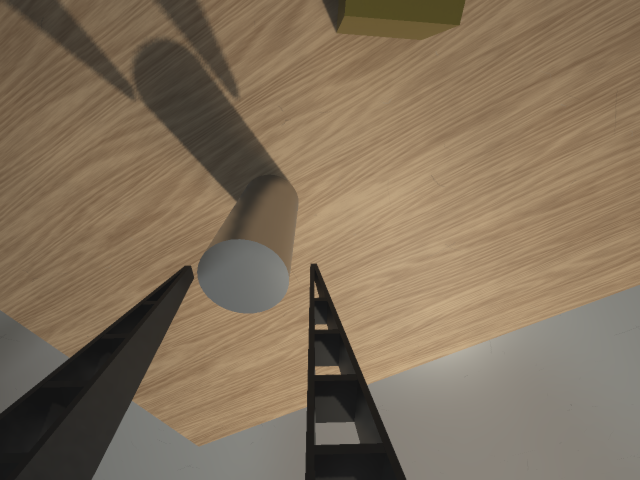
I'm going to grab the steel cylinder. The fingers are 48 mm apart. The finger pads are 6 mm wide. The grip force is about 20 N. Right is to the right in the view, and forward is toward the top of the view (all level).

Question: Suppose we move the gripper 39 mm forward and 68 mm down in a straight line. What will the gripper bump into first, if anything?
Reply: Nothing
